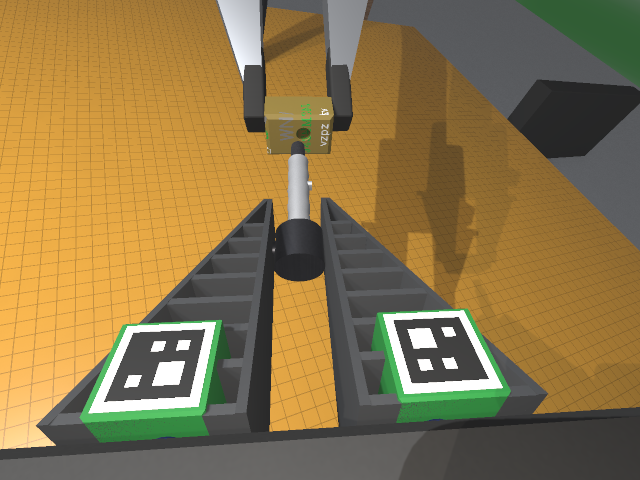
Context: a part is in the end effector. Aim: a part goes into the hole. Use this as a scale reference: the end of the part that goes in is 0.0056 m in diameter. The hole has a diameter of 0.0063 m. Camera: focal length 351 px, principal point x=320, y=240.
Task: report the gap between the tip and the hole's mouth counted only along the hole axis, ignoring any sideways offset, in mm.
12.0 mm
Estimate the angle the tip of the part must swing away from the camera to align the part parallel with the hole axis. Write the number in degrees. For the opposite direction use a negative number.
0
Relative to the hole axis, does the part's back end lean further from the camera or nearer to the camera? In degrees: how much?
0°
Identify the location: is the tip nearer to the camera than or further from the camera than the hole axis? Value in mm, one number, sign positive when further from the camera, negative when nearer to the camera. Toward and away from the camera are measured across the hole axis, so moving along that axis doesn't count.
-2.5
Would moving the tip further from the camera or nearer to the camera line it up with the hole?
further
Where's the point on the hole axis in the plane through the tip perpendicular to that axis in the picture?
x=304, y=151
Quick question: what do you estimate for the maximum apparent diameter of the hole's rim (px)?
14 px
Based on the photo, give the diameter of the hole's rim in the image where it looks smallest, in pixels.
12 px
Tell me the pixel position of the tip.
x=297, y=146
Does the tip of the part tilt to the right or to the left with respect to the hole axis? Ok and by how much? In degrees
right, 1°
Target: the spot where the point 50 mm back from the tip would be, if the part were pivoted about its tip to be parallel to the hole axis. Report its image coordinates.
x=301, y=239
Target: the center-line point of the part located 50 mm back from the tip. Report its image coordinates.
x=299, y=240
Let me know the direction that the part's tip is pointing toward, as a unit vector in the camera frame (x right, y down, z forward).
[-0.05, -0.78, 0.62]
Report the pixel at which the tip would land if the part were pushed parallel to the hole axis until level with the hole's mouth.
x=297, y=129
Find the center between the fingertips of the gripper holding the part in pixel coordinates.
x=297, y=216
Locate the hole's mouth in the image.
x=303, y=134
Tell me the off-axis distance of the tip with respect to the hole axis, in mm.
3.6 mm
